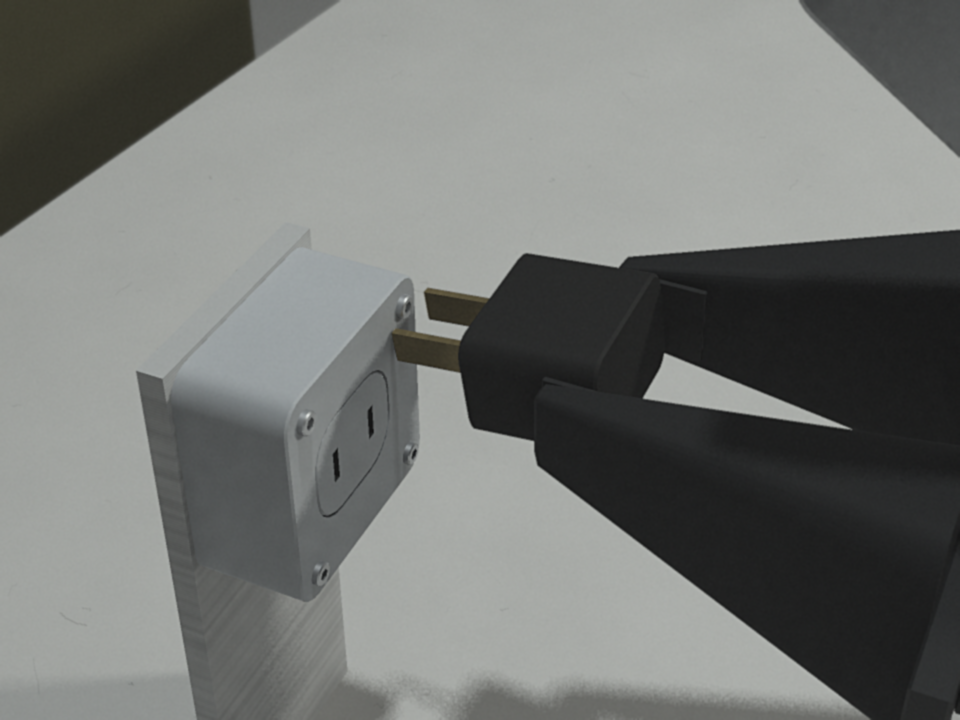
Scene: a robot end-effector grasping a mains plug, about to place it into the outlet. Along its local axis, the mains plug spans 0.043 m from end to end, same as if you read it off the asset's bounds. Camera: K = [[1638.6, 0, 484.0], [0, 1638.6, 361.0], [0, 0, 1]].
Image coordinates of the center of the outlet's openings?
[353, 443]
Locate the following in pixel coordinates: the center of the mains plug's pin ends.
[410, 323]
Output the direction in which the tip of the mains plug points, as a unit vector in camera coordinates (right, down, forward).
[-0.90, -0.17, 0.41]
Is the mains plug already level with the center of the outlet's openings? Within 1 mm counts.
yes
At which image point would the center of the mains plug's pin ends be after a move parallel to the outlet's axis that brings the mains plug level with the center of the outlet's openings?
[408, 322]
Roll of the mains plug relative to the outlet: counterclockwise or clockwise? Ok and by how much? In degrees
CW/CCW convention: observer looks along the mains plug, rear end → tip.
counterclockwise, 3 degrees
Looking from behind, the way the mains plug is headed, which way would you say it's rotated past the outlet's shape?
Counterclockwise.
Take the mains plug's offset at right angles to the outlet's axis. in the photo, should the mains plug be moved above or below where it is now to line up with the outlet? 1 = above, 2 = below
2
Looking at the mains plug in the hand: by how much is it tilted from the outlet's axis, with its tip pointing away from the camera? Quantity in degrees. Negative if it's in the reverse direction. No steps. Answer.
+5
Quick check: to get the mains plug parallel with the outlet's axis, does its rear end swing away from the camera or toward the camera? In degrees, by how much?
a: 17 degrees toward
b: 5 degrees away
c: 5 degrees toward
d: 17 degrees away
b
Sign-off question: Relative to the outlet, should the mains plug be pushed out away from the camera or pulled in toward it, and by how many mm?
In toward the camera, 9 mm
